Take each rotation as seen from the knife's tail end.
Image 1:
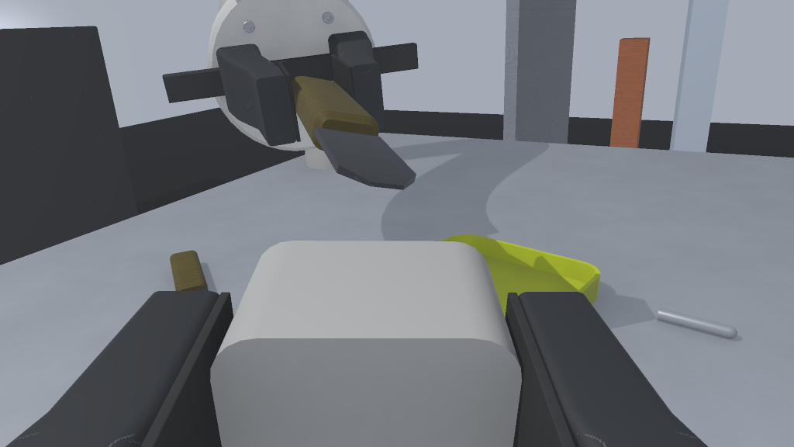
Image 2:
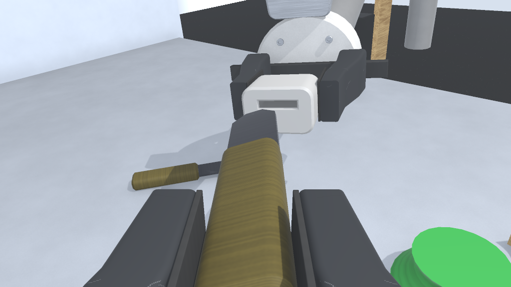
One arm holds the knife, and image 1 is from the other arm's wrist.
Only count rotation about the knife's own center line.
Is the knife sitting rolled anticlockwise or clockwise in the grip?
Anticlockwise
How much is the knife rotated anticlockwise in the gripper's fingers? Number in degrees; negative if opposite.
+17
